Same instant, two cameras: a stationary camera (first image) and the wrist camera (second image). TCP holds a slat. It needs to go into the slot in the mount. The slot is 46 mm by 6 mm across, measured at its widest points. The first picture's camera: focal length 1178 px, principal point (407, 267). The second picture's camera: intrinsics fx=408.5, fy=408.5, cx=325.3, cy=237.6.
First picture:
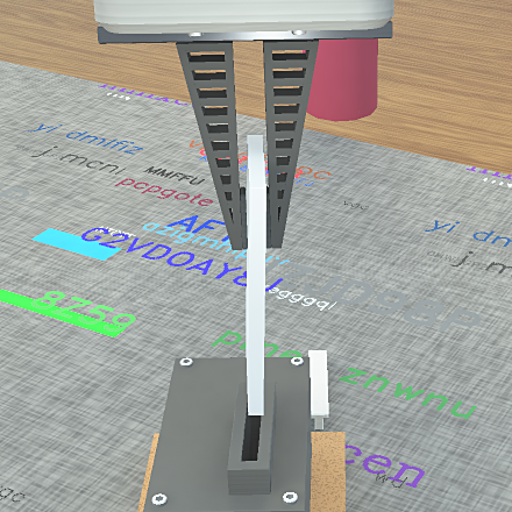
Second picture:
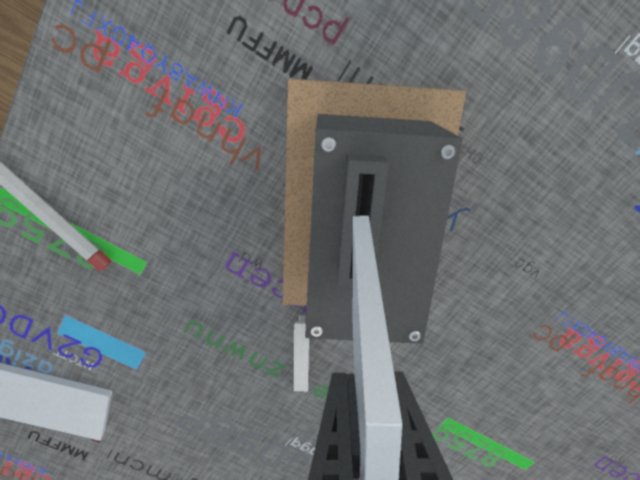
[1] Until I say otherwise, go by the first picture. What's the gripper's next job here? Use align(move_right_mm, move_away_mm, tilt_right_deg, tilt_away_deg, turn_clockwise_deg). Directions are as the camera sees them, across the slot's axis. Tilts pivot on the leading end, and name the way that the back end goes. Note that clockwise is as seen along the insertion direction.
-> align(-1.3, -13.0, -3, 0, 5)
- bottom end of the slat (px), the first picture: (254, 380)
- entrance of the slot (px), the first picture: (252, 423)
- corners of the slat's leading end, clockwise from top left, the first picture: (246, 348), (259, 348), (263, 415), (248, 416)
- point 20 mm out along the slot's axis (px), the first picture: (250, 380)
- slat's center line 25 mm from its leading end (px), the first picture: (254, 327)
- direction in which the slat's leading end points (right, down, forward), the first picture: [-0.07, 0.87, 0.49]
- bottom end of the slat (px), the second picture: (360, 270)
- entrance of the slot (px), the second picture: (361, 229)
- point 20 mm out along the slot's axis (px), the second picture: (366, 250)
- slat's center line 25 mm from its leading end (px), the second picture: (362, 305)
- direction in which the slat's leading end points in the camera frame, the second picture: [0.04, -0.39, 0.92]
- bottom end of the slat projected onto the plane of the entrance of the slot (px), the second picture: (357, 258)
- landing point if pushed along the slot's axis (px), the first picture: (255, 403)
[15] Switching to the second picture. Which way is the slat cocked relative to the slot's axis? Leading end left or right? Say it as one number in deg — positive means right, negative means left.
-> +3
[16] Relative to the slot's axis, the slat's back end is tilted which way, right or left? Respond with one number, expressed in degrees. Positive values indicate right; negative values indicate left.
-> -3
